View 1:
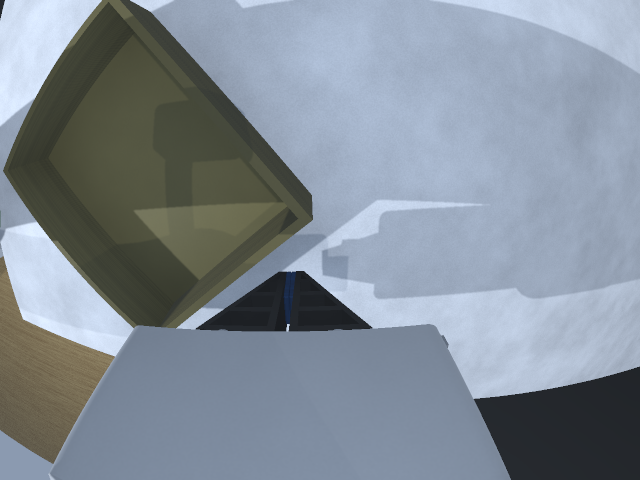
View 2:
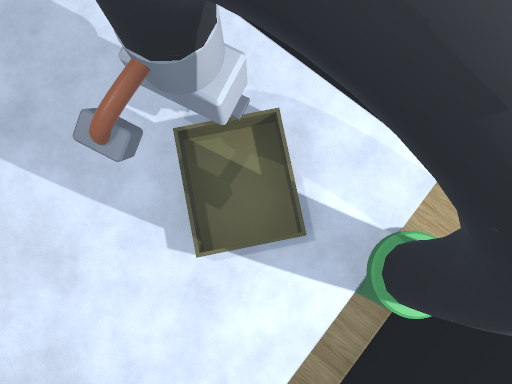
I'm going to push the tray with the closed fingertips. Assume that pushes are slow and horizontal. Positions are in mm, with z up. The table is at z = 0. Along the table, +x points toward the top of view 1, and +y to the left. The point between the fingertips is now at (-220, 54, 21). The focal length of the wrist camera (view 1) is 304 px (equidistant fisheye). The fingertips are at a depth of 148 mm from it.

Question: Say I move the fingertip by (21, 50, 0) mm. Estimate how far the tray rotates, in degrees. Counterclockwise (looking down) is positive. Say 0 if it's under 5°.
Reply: -10

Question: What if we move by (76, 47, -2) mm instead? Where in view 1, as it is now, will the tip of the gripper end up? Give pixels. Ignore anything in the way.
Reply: (182, 131)

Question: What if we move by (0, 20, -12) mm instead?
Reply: (255, 273)

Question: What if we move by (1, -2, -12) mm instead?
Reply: (297, 270)
